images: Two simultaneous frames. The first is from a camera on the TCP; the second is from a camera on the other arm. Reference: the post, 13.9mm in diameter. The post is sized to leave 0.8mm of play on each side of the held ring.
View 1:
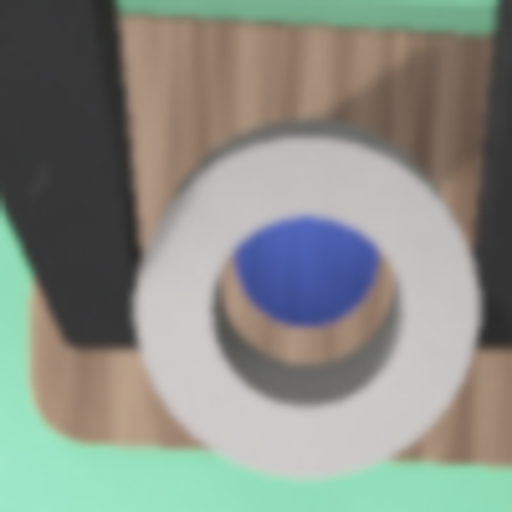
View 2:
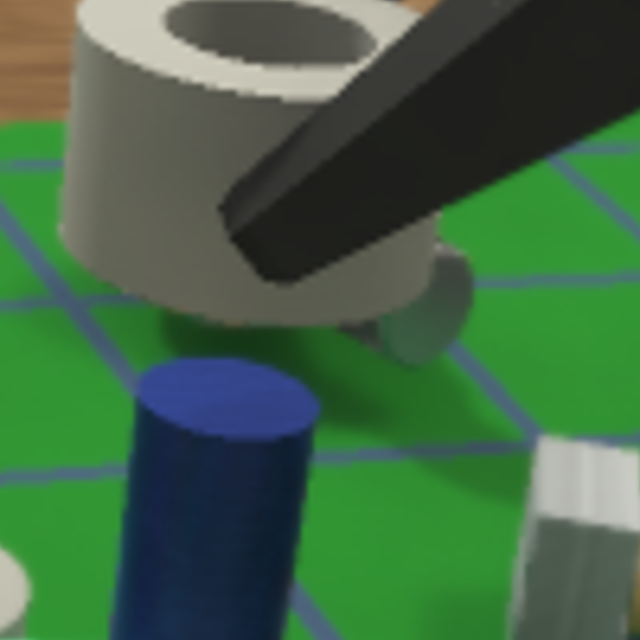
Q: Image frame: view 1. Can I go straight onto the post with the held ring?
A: Yes. It's lined up and straight, so slide it straight on.
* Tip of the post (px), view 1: (306, 255)
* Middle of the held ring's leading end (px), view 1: (307, 278)
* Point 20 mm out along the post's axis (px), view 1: (306, 292)
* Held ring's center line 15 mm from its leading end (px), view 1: (307, 308)
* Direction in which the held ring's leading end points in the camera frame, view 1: [0.00, -0.33, 0.94]
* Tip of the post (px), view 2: (228, 396)
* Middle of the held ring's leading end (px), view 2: (245, 249)
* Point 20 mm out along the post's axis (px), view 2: (257, 148)
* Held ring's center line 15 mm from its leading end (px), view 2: (266, 56)
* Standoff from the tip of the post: 12.0 mm
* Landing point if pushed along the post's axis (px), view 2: (227, 397)
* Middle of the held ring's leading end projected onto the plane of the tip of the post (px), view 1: (307, 256)
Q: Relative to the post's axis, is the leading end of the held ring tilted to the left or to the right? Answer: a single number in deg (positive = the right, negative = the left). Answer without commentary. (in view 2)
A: 0
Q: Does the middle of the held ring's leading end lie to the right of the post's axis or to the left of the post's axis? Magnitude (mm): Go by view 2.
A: Left, 0.1 mm
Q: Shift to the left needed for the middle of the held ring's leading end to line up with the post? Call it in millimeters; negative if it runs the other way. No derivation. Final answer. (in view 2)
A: -0.1
